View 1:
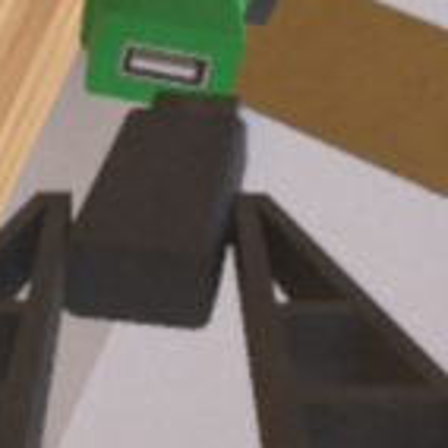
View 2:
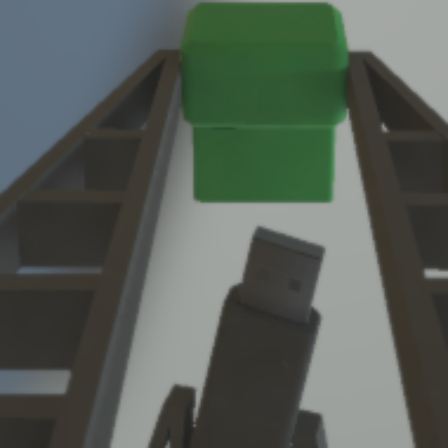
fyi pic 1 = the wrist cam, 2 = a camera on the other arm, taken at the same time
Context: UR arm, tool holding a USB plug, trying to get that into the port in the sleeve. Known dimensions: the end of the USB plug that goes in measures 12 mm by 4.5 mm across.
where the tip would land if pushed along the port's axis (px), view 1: (194, 63)
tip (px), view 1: (198, 106)
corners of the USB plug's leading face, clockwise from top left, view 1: (156, 88), (241, 95), (240, 125), (155, 118)
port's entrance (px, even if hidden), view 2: (263, 175)
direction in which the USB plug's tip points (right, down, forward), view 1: [0.17, -0.23, 0.96]
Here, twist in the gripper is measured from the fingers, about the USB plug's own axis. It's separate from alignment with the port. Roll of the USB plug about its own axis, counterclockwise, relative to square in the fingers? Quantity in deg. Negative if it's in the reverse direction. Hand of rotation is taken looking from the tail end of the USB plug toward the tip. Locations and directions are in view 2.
-1
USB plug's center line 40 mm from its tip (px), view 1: (150, 244)
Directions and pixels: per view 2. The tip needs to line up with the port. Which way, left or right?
left
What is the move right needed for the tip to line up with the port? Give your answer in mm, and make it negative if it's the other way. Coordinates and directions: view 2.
-4.3
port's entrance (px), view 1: (164, 65)
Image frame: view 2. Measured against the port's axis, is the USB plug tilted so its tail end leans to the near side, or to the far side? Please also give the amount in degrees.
near side, 9 deg
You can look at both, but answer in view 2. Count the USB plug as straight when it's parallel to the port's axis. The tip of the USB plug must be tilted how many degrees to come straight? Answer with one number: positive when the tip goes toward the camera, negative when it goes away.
+9°
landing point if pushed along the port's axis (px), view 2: (290, 180)
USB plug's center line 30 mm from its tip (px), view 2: (249, 404)
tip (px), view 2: (289, 241)
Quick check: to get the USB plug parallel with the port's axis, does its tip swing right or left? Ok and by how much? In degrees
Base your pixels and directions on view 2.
left, 12 deg
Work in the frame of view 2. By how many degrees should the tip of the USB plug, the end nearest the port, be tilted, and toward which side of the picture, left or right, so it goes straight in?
12° to the left
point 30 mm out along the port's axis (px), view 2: (263, 327)
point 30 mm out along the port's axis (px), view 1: (169, 189)
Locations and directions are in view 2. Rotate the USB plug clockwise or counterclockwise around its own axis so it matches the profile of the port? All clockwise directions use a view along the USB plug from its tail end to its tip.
clockwise
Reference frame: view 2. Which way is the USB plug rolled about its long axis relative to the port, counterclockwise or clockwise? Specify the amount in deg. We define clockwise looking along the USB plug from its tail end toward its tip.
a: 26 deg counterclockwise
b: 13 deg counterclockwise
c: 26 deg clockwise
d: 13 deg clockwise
b
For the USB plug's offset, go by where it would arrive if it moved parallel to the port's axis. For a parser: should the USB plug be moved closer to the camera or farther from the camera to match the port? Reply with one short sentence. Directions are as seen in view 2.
It should be moved farther from the camera.
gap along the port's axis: 11.6 mm
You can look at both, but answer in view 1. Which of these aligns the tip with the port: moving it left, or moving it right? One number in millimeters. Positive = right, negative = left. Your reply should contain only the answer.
-4.5
